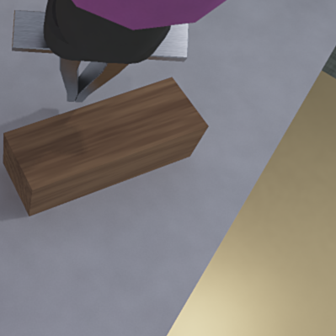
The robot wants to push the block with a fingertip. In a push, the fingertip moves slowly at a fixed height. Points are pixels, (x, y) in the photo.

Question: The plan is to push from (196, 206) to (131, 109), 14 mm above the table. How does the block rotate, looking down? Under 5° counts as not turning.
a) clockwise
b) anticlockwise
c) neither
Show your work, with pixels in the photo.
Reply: In the photo, it goes mostly up.
The center of mass is at (102, 145). Projected to the push's height, it's at (100, 149).
The push's line passes right of the center of mass.
Pushing up, right of the center of mass, turns it counterclockwise.
Answer: b
